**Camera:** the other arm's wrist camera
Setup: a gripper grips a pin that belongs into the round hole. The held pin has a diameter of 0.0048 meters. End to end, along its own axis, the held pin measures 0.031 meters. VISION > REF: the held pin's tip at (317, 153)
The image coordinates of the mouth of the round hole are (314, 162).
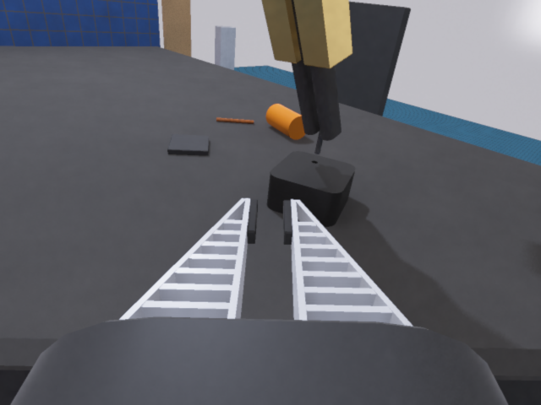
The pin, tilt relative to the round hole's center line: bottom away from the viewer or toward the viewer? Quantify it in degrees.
Can't tell exactly from this view: somewhere between 15° toward and 22° away. I'd look again from closer, or from another side.
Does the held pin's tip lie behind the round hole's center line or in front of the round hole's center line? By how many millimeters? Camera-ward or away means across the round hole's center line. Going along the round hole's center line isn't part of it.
Hard to tell from this view: somewhere between 8.0 mm in front and 2.0 mm behind. I'd look again from closer, or from another side.
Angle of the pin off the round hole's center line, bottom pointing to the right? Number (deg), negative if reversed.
-2
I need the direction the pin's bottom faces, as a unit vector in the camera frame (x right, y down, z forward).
[-0.13, 0.80, 0.59]
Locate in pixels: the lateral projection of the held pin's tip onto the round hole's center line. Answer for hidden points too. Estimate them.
(316, 152)
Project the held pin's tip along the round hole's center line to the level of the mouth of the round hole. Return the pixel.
(315, 162)
